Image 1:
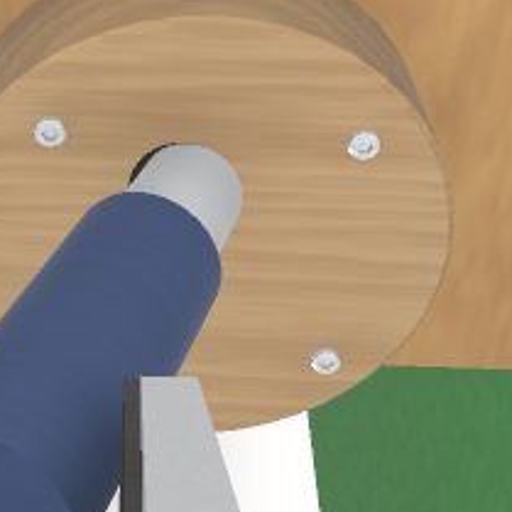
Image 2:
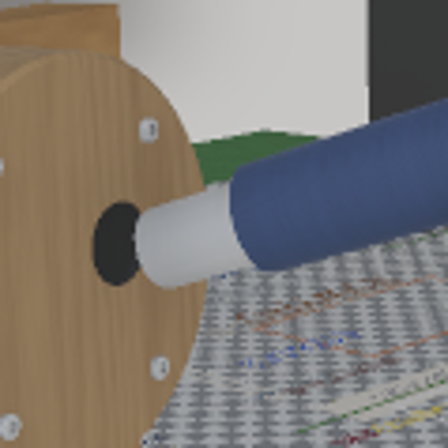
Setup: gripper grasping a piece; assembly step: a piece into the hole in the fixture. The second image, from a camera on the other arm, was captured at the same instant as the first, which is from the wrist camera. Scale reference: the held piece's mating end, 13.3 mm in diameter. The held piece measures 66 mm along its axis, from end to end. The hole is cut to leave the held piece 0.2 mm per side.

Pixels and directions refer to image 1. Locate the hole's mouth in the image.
[180, 187]
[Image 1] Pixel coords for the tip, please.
[192, 190]
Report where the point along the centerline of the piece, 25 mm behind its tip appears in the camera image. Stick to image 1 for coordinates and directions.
[131, 284]
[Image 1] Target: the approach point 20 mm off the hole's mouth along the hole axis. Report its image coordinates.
[187, 282]
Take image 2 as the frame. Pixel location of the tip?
[158, 249]
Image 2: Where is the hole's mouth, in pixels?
[119, 243]
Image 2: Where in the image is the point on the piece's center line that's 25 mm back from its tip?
[288, 210]
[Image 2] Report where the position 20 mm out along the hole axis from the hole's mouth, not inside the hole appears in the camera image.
[218, 257]
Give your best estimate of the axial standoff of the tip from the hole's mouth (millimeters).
5 mm
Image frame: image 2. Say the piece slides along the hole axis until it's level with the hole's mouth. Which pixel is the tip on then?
[132, 246]
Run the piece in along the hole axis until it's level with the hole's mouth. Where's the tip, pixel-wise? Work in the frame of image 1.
[190, 167]
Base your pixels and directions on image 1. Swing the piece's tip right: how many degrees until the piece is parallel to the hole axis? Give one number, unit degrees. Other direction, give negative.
-17.5
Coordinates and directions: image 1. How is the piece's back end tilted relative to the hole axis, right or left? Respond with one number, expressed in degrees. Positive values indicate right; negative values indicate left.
-17.5
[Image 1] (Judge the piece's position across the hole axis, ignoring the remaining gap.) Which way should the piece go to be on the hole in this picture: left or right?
left
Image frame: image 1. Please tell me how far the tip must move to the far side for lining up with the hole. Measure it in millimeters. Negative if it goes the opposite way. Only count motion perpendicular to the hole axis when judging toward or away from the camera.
+3
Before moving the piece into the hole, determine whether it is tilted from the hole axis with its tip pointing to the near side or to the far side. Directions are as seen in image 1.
far side
